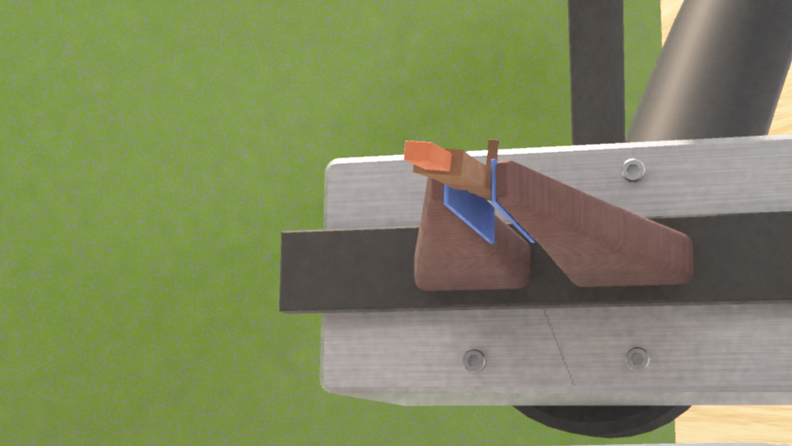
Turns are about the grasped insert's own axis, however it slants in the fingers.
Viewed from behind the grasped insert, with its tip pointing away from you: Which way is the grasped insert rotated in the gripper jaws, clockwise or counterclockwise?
counterclockwise
